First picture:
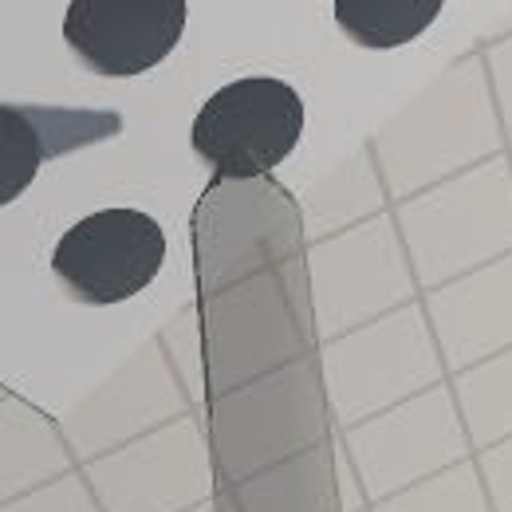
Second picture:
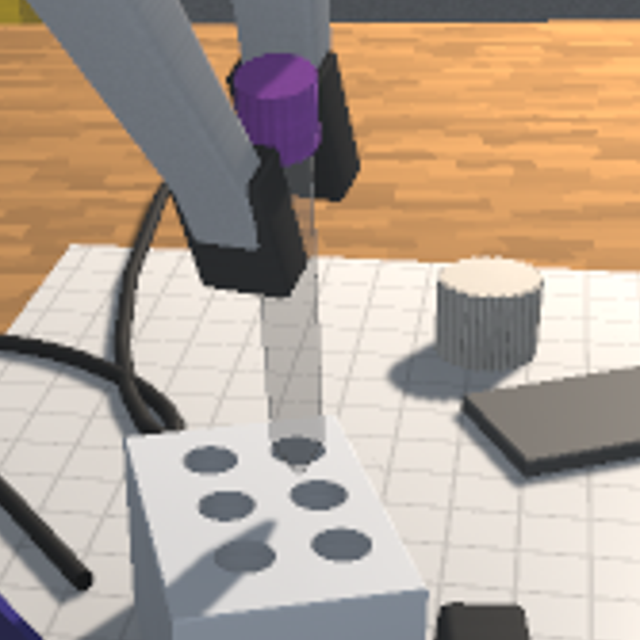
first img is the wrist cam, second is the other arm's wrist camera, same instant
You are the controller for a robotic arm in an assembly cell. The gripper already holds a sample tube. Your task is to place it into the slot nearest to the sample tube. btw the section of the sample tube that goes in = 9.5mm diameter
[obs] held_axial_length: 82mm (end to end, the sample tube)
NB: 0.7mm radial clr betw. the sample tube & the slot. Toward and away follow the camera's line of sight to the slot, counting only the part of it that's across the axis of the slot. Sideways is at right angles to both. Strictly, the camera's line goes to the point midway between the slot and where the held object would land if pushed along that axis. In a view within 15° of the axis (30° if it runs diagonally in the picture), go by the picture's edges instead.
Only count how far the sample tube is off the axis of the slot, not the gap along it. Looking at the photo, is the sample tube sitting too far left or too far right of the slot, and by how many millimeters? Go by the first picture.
Too far left, 2 mm
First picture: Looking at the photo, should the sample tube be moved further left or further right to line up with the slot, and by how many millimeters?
Further right, 2 mm
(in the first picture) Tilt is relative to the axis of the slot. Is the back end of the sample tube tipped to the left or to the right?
left
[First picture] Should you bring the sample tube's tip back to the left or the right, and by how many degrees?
The left, 17°
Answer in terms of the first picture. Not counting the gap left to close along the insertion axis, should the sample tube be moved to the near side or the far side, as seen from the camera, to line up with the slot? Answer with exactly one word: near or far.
far
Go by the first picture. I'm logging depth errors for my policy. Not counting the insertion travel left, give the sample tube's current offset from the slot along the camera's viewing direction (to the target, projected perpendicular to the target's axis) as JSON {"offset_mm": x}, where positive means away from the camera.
{"offset_mm": -4}
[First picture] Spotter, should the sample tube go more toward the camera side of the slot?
No
